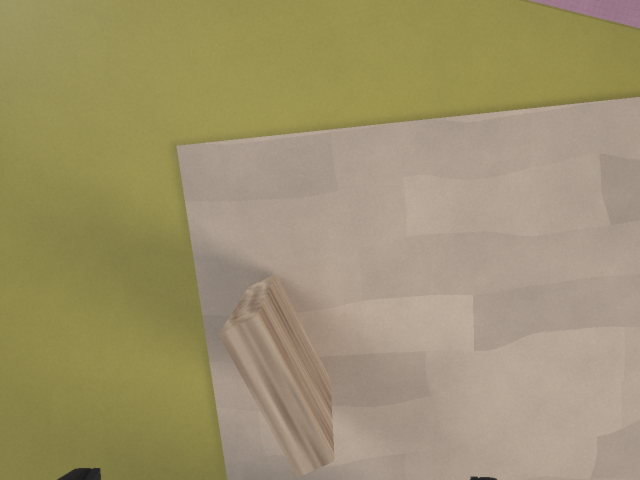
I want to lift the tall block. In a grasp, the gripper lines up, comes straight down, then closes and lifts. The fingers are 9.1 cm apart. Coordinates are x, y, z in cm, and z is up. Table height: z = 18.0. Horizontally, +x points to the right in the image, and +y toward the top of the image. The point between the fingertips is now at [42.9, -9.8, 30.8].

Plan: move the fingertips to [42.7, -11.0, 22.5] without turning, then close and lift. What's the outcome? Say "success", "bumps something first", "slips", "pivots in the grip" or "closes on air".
success

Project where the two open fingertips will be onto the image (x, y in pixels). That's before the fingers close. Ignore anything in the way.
[194, 367] and [398, 372]

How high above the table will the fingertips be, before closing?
4.5 cm

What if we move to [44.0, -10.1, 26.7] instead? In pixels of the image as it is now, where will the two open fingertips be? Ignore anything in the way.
[194, 398] and [457, 404]

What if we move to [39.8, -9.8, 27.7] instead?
[53, 406] and [338, 413]

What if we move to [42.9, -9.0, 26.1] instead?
[167, 362] and [423, 368]

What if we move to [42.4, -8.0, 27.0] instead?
[139, 345] and [415, 352]
